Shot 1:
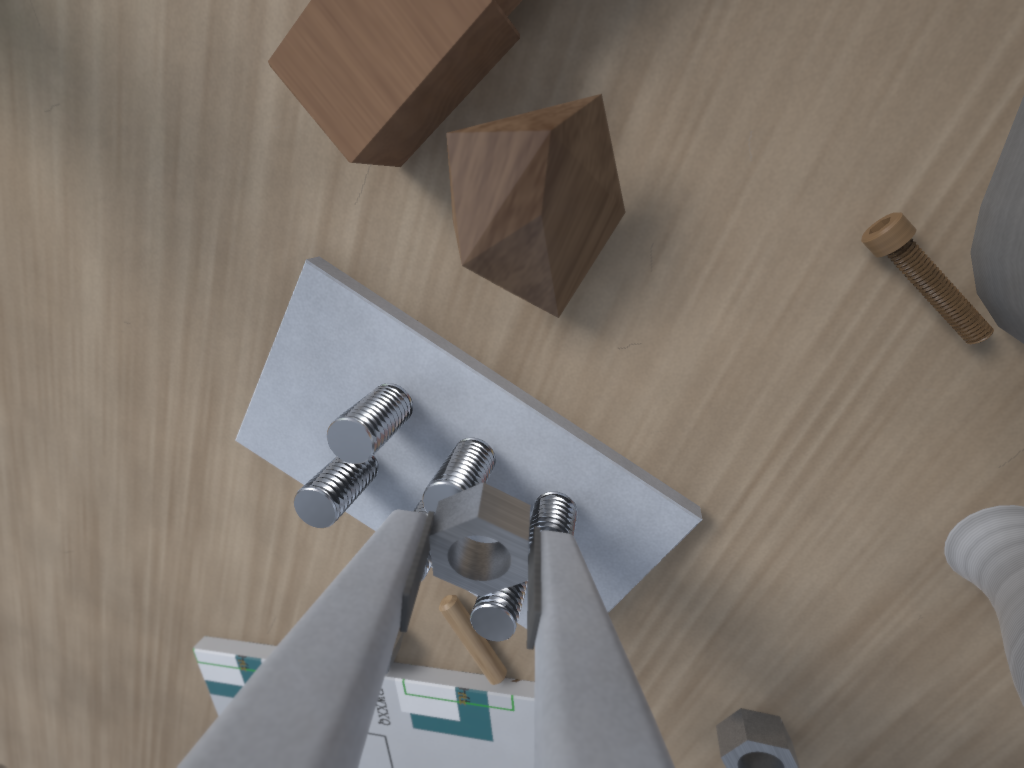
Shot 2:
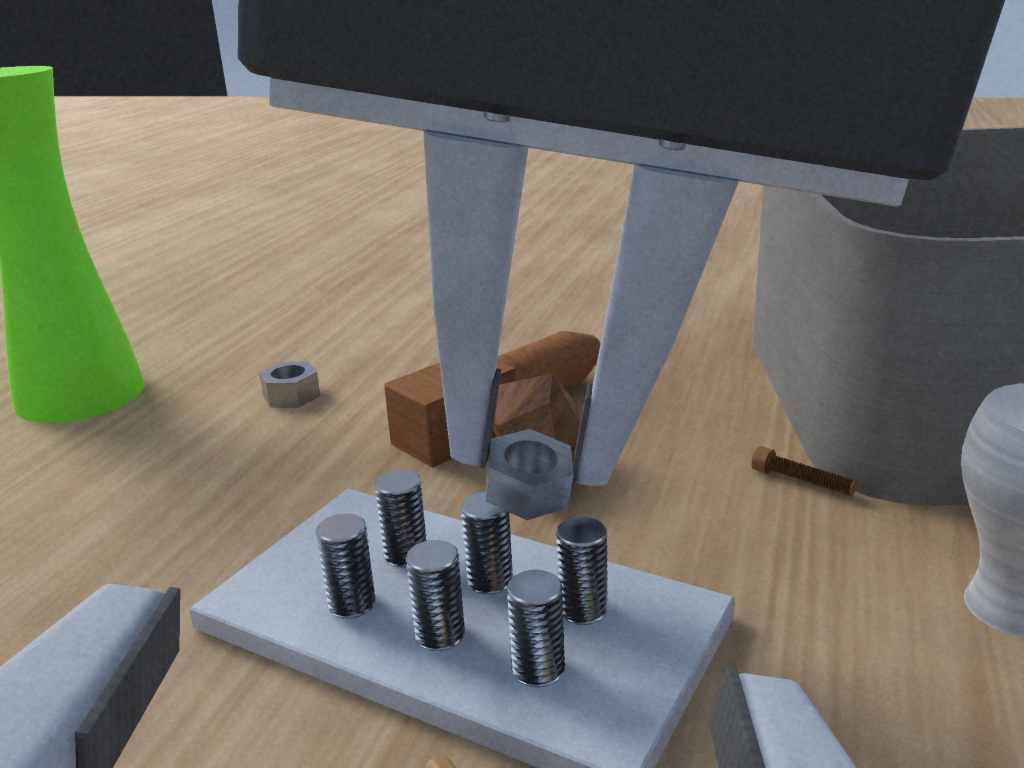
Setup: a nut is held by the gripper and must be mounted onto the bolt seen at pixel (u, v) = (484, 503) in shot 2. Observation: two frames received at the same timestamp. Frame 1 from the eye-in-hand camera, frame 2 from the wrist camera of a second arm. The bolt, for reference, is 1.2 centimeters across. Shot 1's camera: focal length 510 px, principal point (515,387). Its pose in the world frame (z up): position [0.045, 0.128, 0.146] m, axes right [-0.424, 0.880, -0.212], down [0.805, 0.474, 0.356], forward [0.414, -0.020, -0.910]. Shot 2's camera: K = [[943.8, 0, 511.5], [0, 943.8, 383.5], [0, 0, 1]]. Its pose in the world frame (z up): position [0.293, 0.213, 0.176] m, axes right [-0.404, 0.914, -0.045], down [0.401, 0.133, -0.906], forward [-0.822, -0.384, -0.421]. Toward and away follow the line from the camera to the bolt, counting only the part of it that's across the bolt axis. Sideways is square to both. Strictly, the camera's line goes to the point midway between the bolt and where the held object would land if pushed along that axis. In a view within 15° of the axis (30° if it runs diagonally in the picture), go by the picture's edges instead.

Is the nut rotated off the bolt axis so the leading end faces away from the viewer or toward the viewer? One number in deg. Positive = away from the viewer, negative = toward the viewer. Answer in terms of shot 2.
8
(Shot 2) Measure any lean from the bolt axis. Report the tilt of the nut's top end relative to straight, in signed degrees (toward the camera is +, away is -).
+8°
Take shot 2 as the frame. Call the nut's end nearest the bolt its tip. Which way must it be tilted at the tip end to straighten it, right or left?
right
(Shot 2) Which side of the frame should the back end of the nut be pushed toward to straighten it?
Left
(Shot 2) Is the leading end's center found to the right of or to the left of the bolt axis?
Right
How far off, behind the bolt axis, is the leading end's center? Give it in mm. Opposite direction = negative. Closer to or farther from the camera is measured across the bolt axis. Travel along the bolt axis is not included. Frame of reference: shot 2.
-0.5
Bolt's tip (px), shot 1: (446,504)
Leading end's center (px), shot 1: (485,521)
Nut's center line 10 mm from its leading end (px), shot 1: (479,558)
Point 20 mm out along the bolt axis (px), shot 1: (410,564)
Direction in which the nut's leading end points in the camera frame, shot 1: [0.06, -0.49, 0.87]
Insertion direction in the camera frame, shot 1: [0.21, -0.36, 0.91]
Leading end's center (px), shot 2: (526,490)
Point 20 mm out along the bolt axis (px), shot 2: (479,430)
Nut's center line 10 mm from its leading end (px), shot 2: (531,457)
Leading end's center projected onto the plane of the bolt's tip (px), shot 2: (526,502)
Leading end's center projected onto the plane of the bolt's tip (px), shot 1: (489,512)
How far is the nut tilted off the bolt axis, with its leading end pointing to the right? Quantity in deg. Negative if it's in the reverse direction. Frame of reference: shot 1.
-11
